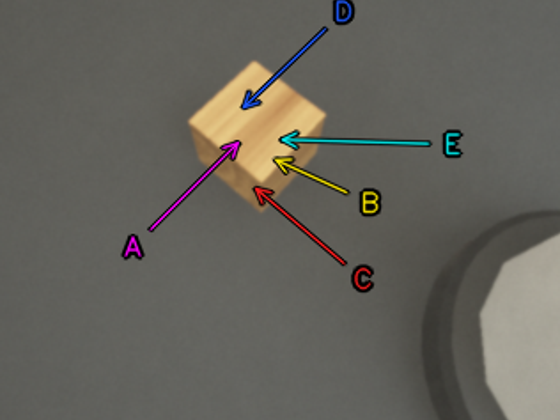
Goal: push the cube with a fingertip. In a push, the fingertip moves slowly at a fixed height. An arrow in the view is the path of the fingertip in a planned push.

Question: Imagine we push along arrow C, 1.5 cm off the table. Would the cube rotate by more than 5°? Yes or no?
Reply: Yes
